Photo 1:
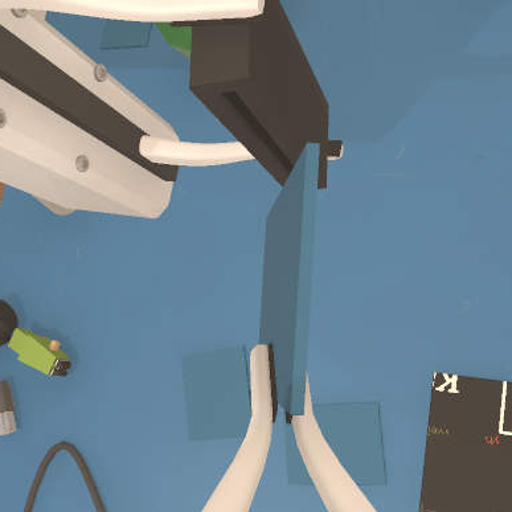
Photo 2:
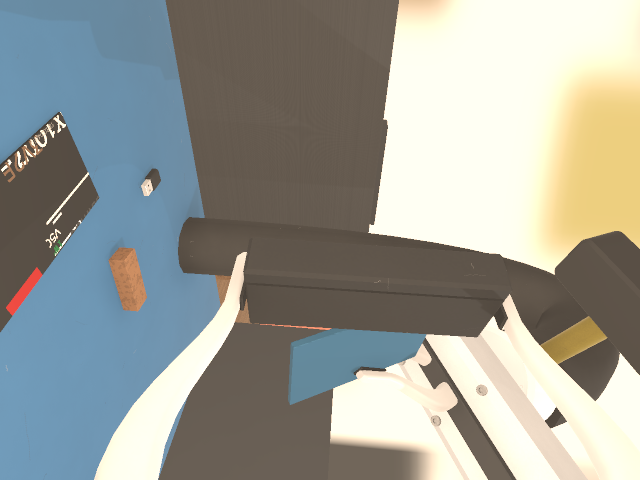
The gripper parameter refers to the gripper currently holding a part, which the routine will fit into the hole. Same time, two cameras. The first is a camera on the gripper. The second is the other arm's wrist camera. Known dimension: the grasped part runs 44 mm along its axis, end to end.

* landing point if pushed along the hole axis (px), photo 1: [288, 138]

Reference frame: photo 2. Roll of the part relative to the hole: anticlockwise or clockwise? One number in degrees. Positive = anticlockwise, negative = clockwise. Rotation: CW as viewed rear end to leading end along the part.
-25

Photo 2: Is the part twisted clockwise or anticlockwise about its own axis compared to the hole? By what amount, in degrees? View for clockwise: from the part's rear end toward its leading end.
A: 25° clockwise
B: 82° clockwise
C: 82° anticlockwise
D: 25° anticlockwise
A

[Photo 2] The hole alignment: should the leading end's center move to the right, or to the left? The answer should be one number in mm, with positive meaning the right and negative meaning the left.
-3.2

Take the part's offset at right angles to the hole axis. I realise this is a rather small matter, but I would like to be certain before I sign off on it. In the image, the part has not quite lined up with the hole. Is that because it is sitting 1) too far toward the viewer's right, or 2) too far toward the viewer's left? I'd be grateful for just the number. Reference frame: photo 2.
1
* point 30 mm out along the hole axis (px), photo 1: [267, 280]
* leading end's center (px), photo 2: [373, 317]
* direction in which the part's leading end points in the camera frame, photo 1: [0.07, -1.00, 0.04]
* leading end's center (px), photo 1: [286, 188]
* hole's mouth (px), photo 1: [272, 148]

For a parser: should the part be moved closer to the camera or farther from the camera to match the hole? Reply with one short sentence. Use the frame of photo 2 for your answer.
It should be moved closer to the camera.

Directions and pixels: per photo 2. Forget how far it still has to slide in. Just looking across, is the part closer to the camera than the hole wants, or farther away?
farther away
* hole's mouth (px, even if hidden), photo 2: [364, 312]
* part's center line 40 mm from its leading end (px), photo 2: [356, 372]

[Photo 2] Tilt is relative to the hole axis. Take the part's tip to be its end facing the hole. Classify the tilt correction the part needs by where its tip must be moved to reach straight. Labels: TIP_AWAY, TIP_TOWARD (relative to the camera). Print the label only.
TIP_TOWARD

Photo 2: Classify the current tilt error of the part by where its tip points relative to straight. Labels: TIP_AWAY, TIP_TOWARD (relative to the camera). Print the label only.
TIP_AWAY
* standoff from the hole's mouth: 11.0 mm
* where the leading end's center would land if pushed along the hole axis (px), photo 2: [379, 298]

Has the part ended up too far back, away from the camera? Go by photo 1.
No

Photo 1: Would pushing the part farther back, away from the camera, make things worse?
No
